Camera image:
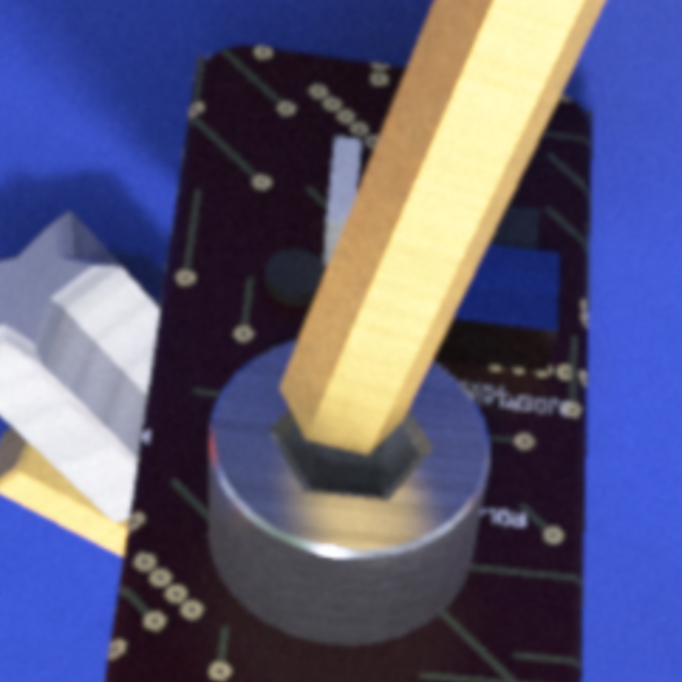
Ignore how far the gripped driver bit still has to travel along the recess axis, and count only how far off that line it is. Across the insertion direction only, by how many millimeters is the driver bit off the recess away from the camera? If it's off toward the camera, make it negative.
+2 mm

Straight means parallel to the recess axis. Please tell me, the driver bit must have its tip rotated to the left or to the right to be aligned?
To the right.

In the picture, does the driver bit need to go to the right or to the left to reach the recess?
It needs to go to the right.
